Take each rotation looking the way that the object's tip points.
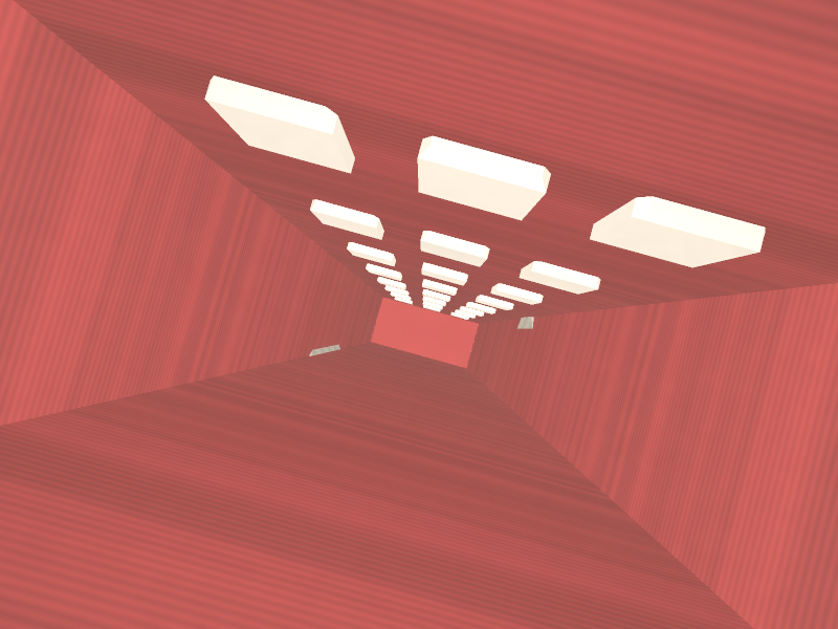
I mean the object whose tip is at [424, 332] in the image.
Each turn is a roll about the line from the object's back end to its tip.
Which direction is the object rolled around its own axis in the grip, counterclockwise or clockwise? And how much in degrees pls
15° clockwise
